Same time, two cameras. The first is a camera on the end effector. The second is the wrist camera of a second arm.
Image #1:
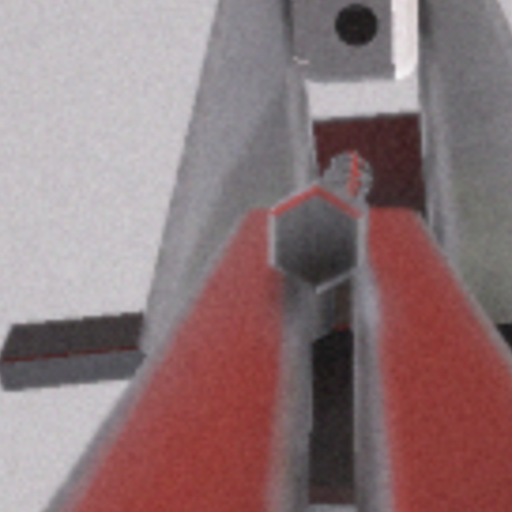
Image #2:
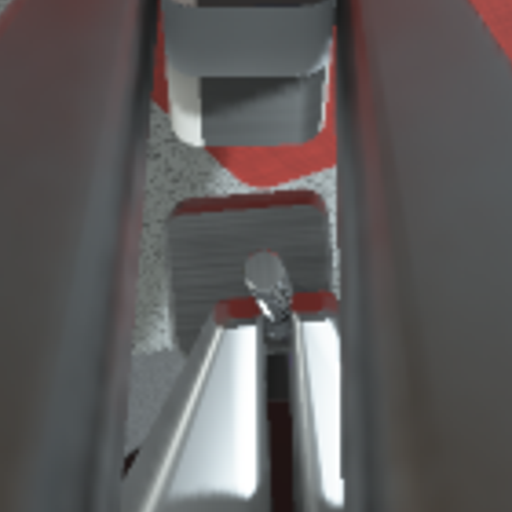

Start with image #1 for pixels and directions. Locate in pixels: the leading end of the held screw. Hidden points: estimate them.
(350, 174)

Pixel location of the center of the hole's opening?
(356, 25)

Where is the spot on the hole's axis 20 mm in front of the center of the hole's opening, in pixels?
(363, 93)

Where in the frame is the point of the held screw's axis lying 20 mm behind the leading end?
(332, 209)

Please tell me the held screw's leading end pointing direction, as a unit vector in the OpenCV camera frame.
[0.03, -0.34, 0.94]

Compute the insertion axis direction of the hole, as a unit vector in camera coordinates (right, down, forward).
[-0.08, -0.62, 0.78]

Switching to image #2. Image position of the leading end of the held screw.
(263, 270)

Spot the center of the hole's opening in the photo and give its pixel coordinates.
(246, 90)

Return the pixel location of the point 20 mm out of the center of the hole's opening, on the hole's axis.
(245, 195)

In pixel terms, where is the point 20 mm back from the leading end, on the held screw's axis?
(274, 296)

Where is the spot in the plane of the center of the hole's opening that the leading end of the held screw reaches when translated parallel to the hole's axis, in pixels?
(267, 143)

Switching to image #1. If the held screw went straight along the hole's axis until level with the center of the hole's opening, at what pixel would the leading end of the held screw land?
(343, 77)

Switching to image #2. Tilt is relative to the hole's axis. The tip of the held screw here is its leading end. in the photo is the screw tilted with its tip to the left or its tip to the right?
left

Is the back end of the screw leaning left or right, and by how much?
Right, 5°

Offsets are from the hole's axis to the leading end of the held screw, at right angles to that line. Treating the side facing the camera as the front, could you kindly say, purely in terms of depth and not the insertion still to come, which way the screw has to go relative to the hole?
Toward the back

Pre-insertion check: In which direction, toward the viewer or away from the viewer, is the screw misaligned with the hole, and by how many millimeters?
Toward the viewer, 6.5 mm

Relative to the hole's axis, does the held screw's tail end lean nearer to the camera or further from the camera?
further

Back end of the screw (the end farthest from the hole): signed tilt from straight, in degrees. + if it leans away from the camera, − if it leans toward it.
19°

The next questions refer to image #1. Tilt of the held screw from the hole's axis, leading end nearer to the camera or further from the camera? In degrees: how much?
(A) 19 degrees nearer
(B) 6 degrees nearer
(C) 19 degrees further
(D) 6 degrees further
C

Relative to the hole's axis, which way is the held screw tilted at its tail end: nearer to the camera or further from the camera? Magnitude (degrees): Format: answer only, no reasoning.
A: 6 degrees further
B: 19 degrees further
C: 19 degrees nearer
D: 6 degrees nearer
C

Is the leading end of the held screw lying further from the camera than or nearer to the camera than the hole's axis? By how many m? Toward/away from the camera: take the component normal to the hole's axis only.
0.0066 m further

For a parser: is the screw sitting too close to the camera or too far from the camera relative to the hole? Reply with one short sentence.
It is too far from the camera.
